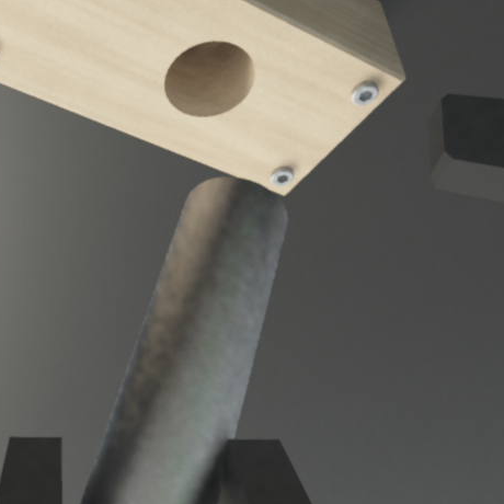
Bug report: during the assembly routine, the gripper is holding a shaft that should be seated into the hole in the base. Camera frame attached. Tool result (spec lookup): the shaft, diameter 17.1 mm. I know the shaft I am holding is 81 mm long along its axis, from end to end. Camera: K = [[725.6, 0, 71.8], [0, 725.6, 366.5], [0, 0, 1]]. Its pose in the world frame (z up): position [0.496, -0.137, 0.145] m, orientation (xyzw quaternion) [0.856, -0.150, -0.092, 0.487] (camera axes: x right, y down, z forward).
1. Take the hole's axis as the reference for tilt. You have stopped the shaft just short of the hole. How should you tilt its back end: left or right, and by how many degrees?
Right, 17°
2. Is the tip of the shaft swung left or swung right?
It's swung right.
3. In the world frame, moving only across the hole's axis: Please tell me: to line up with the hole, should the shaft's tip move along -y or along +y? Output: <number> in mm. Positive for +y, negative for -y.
-1.4
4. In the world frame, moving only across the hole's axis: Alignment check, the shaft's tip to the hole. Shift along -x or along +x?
-x
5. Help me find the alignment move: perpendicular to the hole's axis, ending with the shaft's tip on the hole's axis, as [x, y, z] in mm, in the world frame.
[-1.5, -1.4, 0.0]
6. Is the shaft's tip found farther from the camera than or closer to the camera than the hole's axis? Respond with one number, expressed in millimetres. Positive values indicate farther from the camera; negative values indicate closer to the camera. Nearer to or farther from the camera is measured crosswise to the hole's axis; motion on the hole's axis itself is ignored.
-1.5
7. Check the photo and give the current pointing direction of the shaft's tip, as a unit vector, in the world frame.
[0.29, -0.11, -0.95]
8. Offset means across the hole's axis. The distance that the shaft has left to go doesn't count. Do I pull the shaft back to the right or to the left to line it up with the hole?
left
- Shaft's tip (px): (234, 216)
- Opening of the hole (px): (209, 81)
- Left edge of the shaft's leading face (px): (185, 214)
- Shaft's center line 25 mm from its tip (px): (199, 335)
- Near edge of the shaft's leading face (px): (231, 176)
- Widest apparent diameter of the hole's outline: 93 px
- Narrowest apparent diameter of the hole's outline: 74 px
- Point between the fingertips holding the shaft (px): (140, 478)
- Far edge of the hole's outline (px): (214, 116)
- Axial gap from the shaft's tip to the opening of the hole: 36.4 mm
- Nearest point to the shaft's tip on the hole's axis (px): (227, 223)
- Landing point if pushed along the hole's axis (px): (215, 73)
